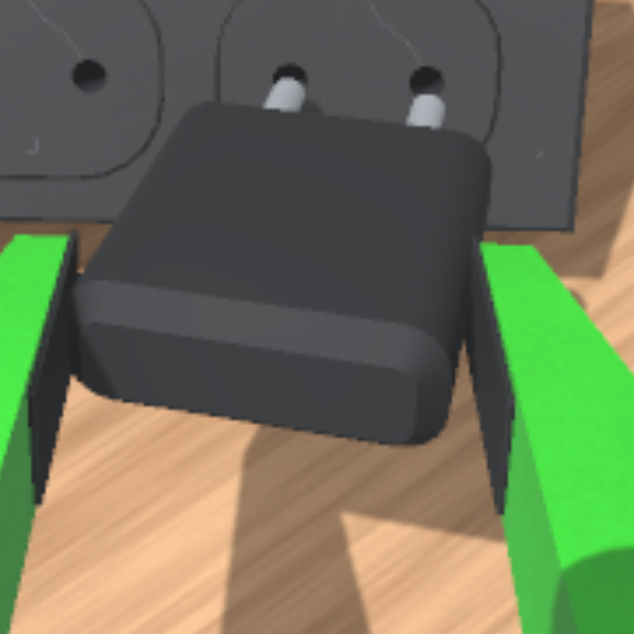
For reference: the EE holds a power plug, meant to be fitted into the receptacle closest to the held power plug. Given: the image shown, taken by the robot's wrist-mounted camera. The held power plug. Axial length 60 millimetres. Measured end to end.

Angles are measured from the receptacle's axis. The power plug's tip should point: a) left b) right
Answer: a
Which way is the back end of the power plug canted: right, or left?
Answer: It's canted left.
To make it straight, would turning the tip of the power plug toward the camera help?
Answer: No
